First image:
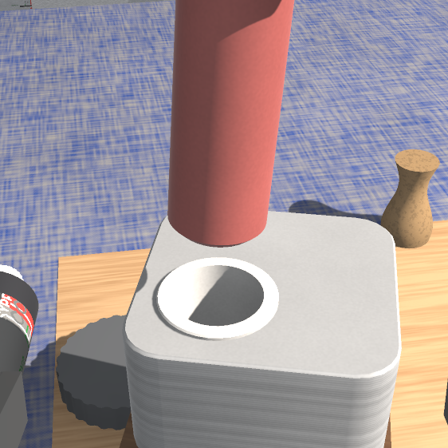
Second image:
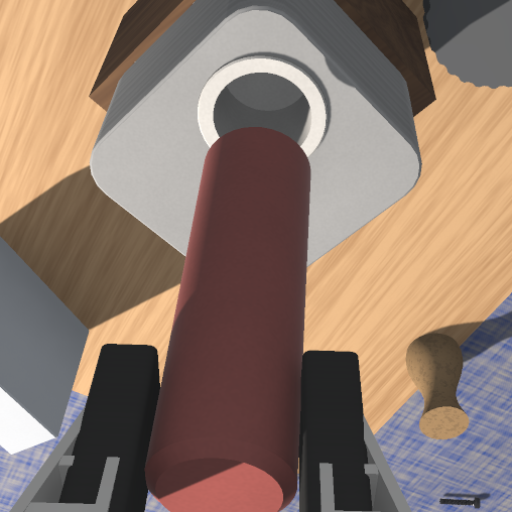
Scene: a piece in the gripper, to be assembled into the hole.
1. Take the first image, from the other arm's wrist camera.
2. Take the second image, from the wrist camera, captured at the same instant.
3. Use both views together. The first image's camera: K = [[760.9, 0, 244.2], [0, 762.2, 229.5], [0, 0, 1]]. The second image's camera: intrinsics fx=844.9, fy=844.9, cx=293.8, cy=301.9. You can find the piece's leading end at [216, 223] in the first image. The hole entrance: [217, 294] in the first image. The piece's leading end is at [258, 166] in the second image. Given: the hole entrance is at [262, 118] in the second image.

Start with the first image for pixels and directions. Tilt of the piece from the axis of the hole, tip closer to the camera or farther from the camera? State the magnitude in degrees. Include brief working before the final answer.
Tip at [216, 223]
50 mm back along its center line: [234, 9]
If it were straight, that would be at [214, 11]
The difference has a component of 2.6 px farther from the camera
At about 1.82 px/mm, that's 2.6 / 1.82 = 1.4 mm
Its tail end leans asin(1.4 / 50) = 2° that way, so its tip points closer to the camera
So: 2° closer
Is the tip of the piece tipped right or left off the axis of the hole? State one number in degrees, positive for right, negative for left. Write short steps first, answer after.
Tip at [216, 223]
50 mm back along its center line: [234, 9]
If it were straight, that would be at [214, 11]
The difference has a component of 20.2 px right
At about 5.17 px/mm, that's 20.2 / 5.17 = 3.9 mm
Its tail end leans asin(3.9 / 50) = 4° that way, so its tip points left
So: -4
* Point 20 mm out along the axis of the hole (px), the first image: [216, 228]
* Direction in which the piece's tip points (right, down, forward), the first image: [-0.09, 0.83, 0.56]
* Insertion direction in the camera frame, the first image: [-0.01, 0.81, 0.58]
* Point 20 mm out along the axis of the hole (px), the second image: [258, 163]
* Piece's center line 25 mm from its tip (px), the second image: [248, 244]
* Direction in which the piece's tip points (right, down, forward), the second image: [0.04, -0.71, 0.70]
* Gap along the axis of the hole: 21.3 mm
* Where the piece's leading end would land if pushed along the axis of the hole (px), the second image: [262, 118]
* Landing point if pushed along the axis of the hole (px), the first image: [217, 294]
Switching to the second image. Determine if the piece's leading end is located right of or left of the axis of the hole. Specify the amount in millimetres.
0.0 mm
